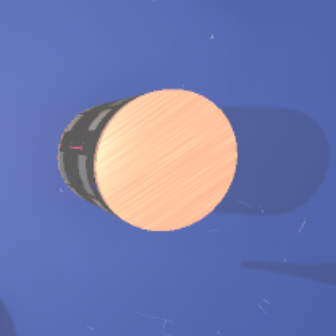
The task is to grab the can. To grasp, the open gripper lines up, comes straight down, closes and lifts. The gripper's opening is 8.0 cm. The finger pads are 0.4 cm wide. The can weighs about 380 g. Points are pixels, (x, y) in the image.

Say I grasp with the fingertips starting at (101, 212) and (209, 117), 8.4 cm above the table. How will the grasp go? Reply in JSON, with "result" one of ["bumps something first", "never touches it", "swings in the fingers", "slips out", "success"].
{"result": "success"}
